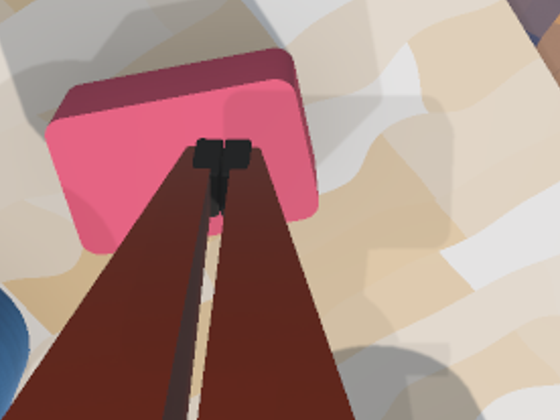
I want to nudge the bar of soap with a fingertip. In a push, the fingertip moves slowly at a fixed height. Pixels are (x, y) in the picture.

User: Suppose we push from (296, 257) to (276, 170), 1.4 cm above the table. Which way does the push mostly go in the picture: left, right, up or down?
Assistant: up

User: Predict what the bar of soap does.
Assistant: It slides, and turns counterclockwise by about 20° (seen from above).
